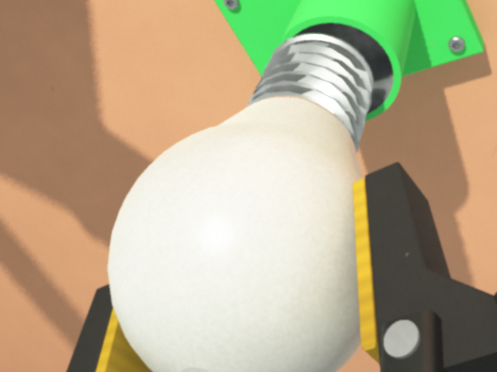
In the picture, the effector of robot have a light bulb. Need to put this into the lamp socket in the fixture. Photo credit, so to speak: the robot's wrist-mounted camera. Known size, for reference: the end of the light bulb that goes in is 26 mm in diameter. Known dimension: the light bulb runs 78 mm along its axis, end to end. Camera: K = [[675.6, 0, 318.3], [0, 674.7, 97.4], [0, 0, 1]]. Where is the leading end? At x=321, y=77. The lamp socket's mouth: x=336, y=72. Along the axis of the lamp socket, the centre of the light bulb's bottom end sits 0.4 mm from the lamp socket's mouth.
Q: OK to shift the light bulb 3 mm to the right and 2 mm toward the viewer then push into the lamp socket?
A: Yes. It's already straight, so go ahead.
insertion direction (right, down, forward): [0.21, -0.57, 0.79]
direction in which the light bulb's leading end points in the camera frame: [0.23, -0.59, 0.78]
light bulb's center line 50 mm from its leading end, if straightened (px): x=262, y=232
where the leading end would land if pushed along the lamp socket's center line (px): x=322, y=76
